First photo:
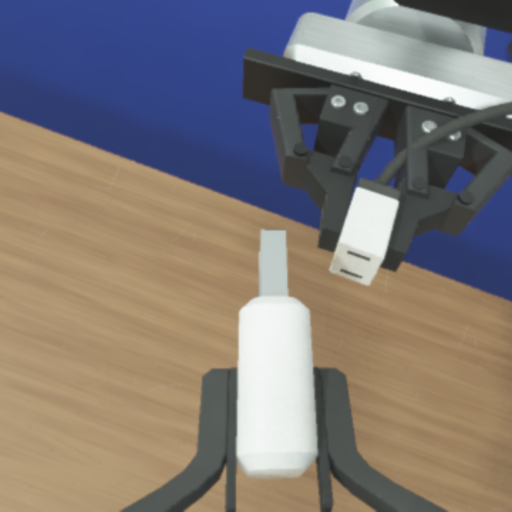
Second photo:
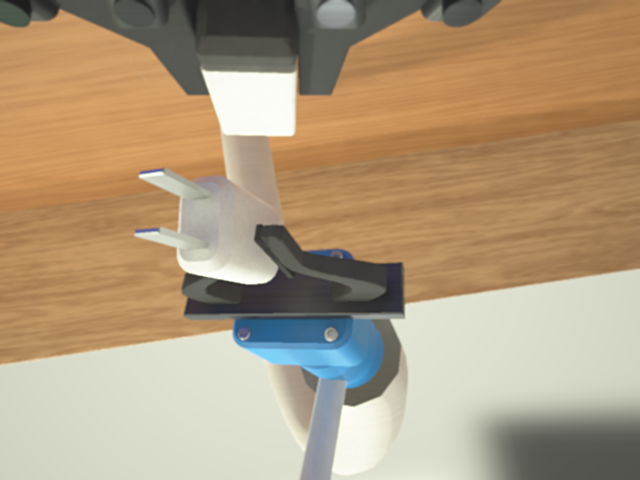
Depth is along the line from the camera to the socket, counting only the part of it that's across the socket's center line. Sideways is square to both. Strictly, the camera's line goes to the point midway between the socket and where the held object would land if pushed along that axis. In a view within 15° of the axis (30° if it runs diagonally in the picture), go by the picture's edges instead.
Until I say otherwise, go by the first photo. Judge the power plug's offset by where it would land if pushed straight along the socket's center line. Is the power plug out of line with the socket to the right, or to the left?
left

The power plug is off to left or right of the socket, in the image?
Left

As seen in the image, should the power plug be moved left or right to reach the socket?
Right

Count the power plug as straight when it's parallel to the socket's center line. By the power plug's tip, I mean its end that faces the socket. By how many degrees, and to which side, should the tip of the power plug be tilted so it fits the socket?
21.3° to the right

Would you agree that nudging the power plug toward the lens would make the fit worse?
Yes

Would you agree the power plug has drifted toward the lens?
Yes

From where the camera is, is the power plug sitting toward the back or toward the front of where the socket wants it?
front
